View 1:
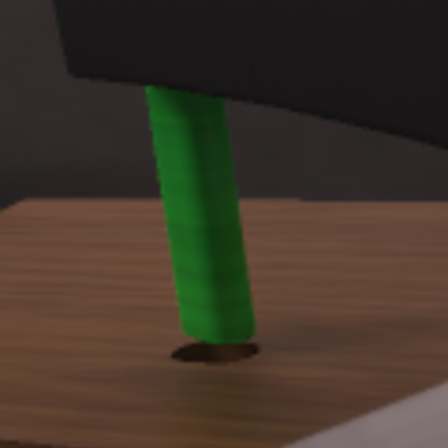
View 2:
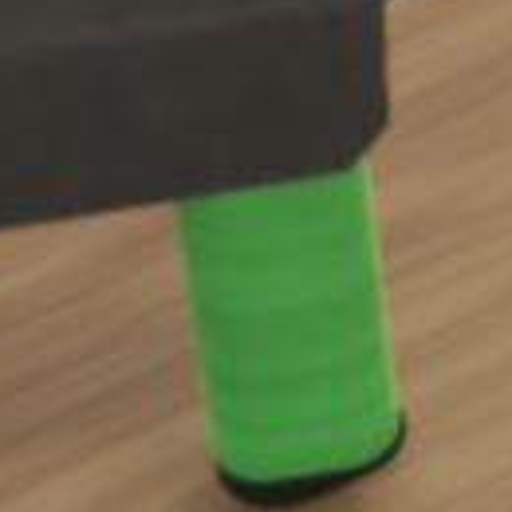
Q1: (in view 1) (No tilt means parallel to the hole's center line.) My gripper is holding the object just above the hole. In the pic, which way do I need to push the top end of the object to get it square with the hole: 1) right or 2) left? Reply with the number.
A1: 2
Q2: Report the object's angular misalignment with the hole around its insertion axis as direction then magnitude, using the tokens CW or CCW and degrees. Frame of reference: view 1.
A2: CW 22
